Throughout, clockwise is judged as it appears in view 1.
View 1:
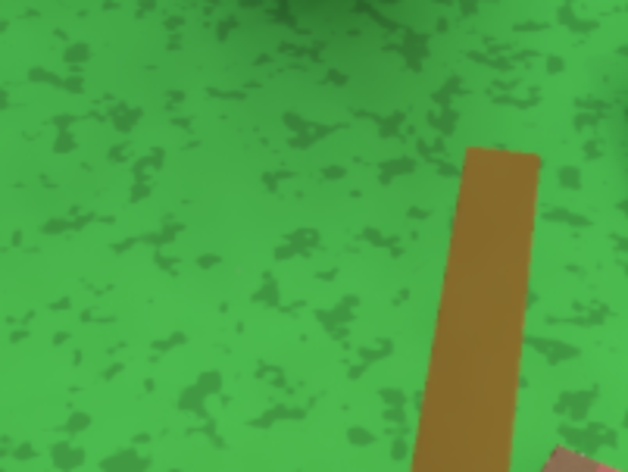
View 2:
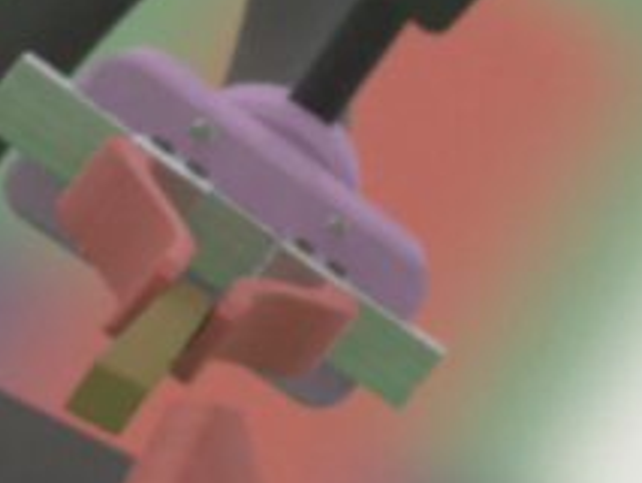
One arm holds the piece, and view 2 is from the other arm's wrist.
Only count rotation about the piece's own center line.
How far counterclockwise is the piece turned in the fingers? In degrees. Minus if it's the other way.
-5
